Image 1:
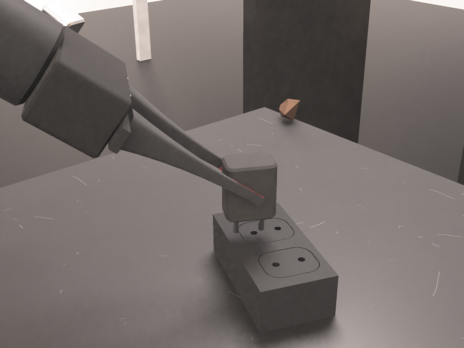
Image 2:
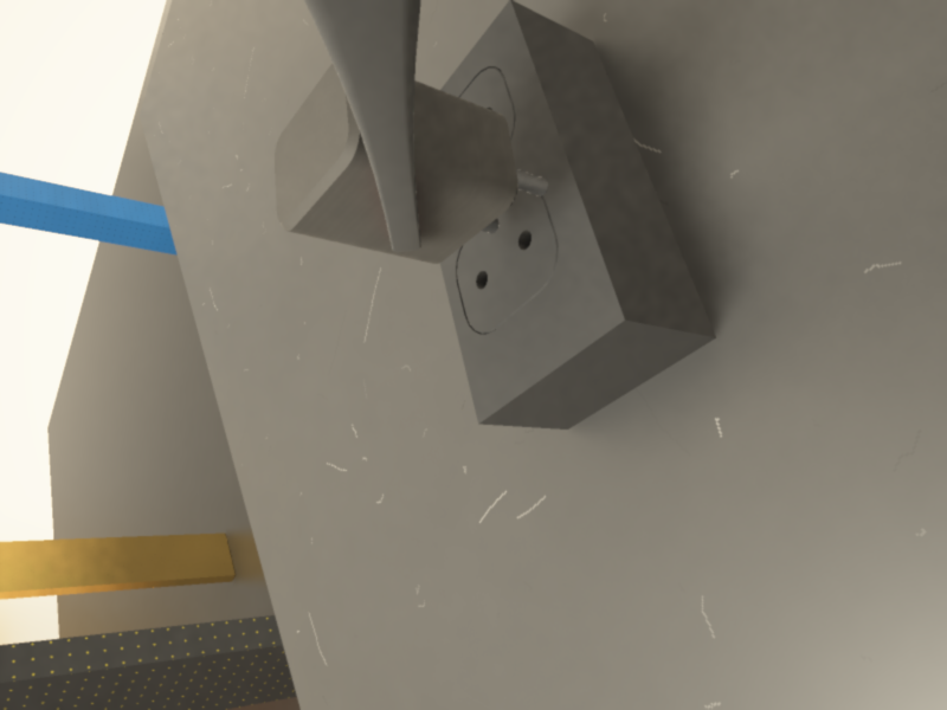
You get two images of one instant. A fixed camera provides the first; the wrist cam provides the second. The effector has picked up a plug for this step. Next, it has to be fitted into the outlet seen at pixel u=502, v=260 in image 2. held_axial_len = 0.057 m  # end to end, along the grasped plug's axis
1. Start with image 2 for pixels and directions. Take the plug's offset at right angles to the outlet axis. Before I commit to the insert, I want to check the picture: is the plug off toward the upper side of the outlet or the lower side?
It's off toward the upper side in the picture.
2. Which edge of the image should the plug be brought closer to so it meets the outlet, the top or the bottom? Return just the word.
bottom
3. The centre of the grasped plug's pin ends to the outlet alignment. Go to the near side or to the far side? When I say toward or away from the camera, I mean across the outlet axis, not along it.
far side
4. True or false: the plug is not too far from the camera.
True
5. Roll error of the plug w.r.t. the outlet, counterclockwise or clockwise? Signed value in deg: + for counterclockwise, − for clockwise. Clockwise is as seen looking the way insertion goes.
-7
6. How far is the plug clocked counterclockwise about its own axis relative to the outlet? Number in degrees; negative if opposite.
-7
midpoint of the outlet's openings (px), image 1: [265, 230]
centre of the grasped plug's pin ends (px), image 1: [248, 230]
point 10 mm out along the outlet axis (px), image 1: [266, 219]
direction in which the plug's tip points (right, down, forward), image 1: [0.00, 0.89, 0.45]
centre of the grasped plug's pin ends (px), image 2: [518, 207]
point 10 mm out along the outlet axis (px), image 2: [472, 253]
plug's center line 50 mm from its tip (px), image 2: [338, 153]
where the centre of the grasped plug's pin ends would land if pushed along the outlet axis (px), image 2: [534, 212]
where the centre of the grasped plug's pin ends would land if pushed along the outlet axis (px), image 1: [248, 237]
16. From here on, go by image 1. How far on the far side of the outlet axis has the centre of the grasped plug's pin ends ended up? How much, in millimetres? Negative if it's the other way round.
-9.8
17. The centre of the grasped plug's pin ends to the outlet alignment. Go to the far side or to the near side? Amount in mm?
far side, 9.8 mm
